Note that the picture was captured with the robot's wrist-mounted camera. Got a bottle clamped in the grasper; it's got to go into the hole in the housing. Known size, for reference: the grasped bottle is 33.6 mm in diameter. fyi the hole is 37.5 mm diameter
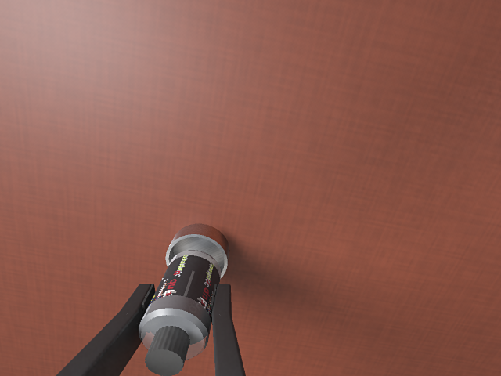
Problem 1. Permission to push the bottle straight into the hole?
Yes. It's lined up and straight, so push it straight in.
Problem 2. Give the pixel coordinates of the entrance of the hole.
[196, 261]
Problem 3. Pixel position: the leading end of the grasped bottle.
[195, 270]
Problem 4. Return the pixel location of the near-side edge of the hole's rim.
[204, 238]
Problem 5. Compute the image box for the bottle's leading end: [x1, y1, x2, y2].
[172, 250, 218, 288]
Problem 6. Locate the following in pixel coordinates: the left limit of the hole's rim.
[169, 253]
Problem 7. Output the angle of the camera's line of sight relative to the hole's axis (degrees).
38
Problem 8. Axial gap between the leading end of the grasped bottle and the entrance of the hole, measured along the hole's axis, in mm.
8.0 mm
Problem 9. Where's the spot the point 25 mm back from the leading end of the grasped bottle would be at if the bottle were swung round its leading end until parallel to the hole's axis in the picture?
[186, 298]
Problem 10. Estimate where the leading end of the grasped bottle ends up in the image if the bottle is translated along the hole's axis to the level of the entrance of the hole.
[198, 262]
